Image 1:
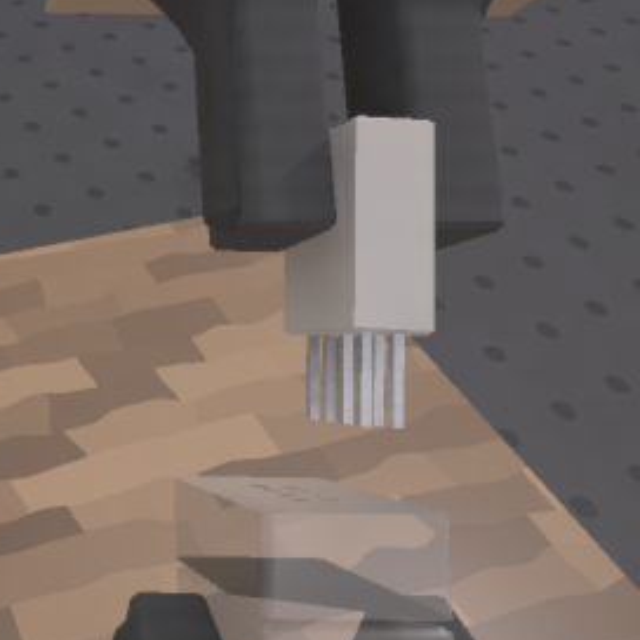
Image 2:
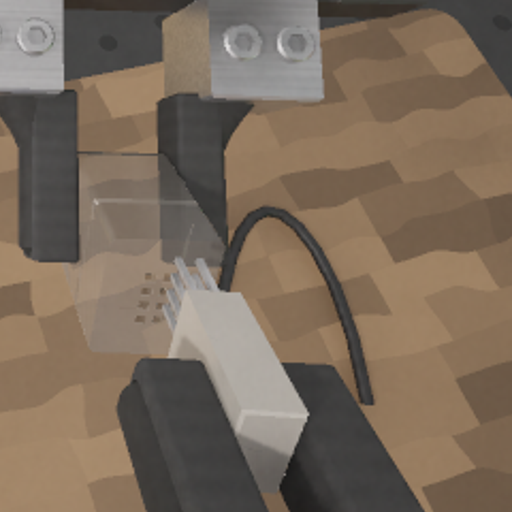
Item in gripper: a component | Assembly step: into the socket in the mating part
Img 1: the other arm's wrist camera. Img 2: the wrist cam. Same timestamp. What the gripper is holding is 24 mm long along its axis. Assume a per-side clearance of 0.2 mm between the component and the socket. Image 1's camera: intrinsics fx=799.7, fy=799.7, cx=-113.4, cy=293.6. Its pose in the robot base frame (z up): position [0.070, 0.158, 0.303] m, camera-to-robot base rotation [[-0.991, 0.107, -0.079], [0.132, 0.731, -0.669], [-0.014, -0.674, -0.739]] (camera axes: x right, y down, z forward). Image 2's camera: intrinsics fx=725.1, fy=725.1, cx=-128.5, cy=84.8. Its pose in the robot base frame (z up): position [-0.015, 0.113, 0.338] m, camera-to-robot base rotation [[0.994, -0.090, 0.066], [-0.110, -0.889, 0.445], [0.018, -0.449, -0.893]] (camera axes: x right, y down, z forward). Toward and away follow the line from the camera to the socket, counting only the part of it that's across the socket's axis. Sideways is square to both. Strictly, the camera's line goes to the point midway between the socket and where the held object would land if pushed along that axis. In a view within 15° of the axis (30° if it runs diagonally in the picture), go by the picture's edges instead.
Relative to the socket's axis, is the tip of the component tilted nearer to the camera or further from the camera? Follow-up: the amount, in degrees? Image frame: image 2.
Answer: 1° further

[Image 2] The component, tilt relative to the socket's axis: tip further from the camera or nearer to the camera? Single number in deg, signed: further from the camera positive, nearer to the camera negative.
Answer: 1

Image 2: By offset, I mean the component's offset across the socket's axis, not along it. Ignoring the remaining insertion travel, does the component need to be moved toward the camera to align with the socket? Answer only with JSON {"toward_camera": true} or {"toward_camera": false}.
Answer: {"toward_camera": false}

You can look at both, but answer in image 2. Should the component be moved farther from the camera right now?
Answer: Yes

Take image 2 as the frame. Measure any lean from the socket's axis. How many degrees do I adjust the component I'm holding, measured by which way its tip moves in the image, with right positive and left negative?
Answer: -2°

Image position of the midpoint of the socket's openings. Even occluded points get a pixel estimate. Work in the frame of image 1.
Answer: [293, 492]

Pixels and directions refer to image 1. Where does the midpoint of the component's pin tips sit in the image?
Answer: [351, 423]

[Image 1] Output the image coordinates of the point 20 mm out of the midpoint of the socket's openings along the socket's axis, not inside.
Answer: [286, 280]

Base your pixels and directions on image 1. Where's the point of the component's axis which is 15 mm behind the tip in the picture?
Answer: [353, 244]

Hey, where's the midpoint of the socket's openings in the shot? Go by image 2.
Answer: [154, 299]

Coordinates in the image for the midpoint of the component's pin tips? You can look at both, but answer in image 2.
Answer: [181, 284]

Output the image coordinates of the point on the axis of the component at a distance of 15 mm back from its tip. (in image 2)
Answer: [225, 378]

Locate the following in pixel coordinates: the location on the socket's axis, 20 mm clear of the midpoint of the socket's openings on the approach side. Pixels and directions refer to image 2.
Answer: [211, 420]

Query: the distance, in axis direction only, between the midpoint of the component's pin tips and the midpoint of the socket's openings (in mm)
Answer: 7.1

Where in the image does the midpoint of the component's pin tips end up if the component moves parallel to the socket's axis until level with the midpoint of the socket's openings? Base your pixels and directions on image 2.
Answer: [162, 248]

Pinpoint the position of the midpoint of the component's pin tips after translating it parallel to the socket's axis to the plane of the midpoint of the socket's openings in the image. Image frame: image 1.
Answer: [355, 510]

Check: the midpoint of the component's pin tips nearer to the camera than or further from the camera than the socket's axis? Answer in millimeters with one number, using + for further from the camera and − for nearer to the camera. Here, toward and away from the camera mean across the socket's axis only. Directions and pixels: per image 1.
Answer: -7.7

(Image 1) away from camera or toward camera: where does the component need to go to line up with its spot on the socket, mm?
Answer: away from camera, 7.7 mm
